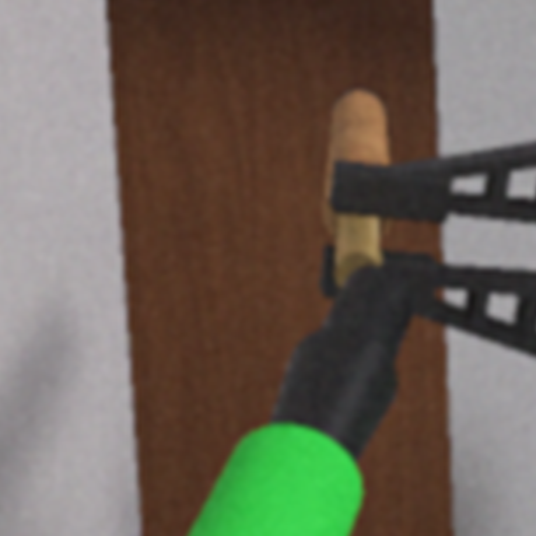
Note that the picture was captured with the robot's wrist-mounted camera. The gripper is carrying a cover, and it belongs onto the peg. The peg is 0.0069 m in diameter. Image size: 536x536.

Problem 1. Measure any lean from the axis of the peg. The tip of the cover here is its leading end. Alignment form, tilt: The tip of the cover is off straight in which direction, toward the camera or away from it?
The tip is off straight by 9.2° toward the camera.
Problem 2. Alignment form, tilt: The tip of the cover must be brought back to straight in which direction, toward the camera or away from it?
The tip must be brought back 9.2° away from the camera.
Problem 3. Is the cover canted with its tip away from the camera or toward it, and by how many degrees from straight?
Tip toward the camera, 9.2°
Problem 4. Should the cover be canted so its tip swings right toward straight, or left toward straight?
Left
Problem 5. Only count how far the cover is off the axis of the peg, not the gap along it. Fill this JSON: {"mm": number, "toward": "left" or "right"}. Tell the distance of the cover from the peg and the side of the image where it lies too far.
{"mm": 3.2, "toward": "right"}
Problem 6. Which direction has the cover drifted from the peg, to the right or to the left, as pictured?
It has drifted to the right.
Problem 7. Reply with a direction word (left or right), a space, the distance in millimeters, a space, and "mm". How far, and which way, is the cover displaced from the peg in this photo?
right 3.2 mm
